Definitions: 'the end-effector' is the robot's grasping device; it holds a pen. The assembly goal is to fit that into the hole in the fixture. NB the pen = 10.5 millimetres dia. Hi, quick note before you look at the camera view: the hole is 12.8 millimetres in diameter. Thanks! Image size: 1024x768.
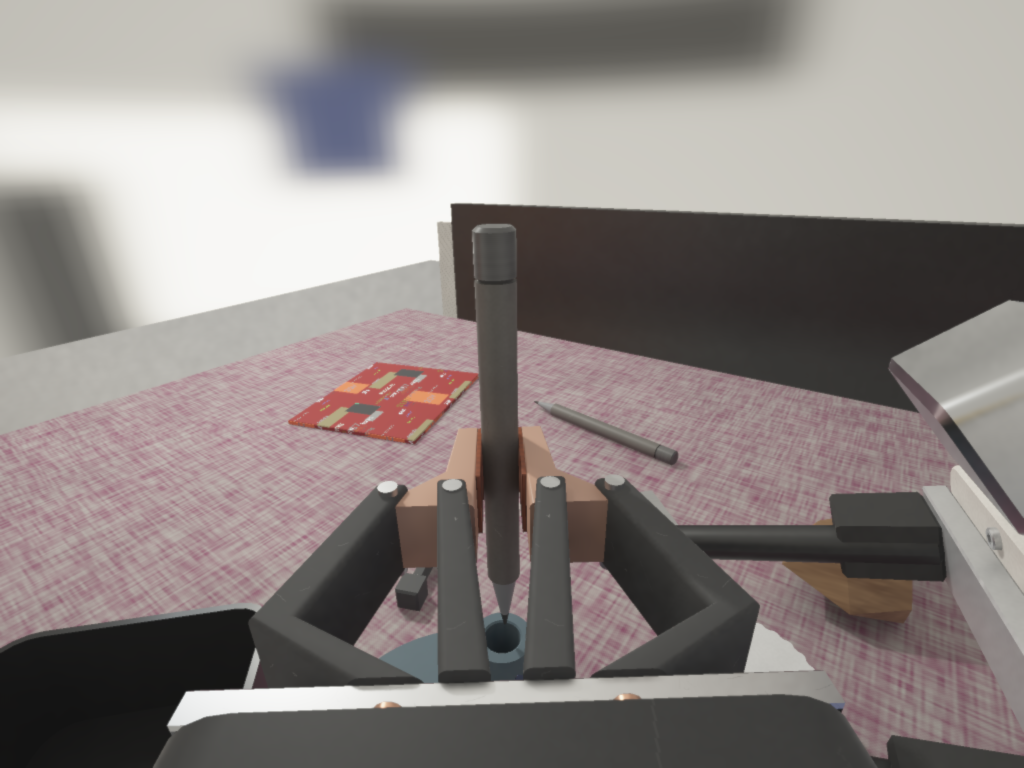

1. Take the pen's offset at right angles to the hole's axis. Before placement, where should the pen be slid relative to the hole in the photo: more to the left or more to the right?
It should be slid more to the left.
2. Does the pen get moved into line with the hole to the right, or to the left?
left
